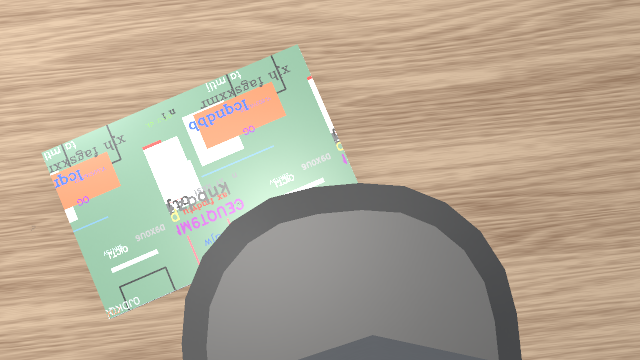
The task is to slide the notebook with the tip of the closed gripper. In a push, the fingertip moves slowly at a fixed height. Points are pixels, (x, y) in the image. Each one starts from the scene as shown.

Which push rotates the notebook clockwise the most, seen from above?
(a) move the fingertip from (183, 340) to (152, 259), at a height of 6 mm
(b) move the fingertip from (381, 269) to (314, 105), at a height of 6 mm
(a)
